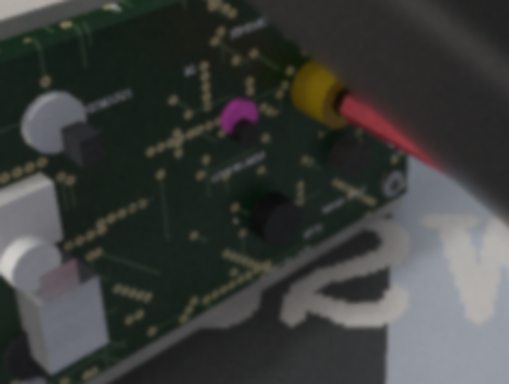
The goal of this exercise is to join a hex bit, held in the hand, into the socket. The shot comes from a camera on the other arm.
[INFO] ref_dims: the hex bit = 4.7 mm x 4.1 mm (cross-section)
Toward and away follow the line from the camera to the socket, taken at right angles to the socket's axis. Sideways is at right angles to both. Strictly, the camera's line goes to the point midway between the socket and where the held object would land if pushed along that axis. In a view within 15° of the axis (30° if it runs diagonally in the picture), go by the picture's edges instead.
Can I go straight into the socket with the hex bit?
Yes. It's lined up and straight, so push it straight in.
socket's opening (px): (344, 100)
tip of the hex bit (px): (350, 104)
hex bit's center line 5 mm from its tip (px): (374, 117)
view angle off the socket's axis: 50°
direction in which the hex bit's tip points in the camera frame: [-0.76, -0.33, 0.56]
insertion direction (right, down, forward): [-0.76, -0.32, 0.57]
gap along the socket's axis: 1 mm
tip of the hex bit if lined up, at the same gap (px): (350, 104)
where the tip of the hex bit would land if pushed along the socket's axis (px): (344, 101)
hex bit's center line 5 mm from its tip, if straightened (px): (374, 117)
